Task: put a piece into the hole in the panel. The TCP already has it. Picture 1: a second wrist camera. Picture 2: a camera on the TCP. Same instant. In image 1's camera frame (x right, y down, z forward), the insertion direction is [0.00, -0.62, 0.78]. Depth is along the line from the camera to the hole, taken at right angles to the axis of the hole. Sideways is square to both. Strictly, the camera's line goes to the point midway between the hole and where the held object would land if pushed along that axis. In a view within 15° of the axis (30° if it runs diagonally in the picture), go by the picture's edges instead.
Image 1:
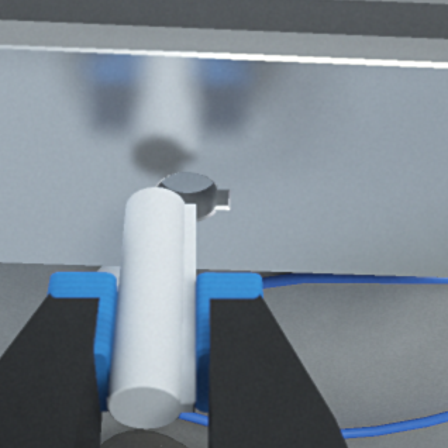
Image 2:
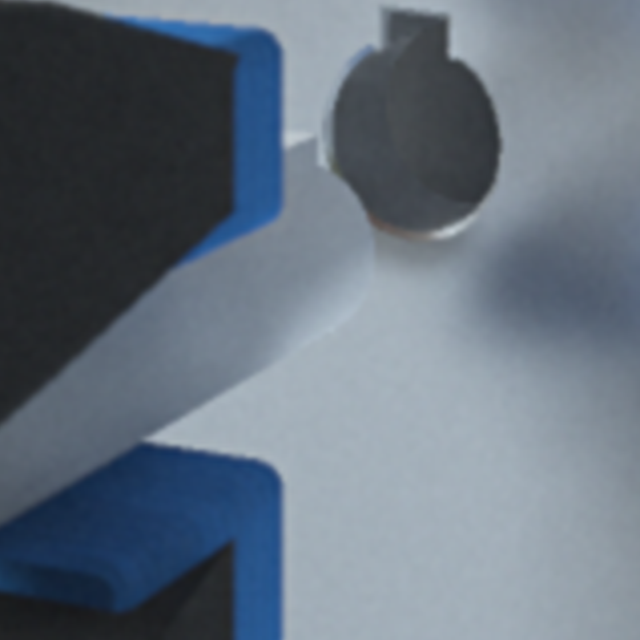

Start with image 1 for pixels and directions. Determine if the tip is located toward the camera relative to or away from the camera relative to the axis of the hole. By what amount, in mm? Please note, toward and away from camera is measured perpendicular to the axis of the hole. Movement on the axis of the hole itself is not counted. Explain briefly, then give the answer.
Image 1: tip at (155,208), hole at (186,198)
Image 2: tip at (300,245), hole at (411,138)
Let g be the gap along the axis, d the offset away from image 1's camera, and s the offset to the right in image 1
s ≈ -5.5 mm
In image 1 it looks 1.9 mm out along the axis: 0.68 g + 0.73 d + 0.02 s = 1.9
In image 2 it looks 8.7 mm out along the axis: 0.5 g - 0.76 d - 0.42 s = 8.7
Solving: g = 7.0 mm, d = -3.8 mm
Answer: toward, 3.8 mm
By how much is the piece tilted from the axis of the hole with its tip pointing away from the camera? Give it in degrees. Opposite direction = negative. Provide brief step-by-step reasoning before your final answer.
If it were straight, the piece would be seen about 44° from end-on
It's seen about 44° from end-on
Its tail end leans 44 - 44 = 0°
Answer: 0
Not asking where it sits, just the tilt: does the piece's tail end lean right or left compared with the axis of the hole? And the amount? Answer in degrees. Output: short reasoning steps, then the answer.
Tip at (155,208)
30 mm back along its center line: (148,349)
If it were straight, that would be at (148,349)
The difference has a component of 0.0 px left
At about 6.75 px/mm, that's 0.0 / 6.75 = 0.0 mm
Its tail end leans asin(0.0 / 30) = 0° that way
Answer: 0 deg
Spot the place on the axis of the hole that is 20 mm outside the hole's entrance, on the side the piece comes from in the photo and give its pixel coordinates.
(185,280)
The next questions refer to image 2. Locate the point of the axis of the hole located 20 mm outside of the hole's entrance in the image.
(245,216)
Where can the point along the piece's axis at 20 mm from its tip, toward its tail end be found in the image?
(113,341)
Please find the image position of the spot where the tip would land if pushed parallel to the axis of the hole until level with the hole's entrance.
(356,217)
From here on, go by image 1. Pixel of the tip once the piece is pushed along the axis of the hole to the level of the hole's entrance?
(157,181)
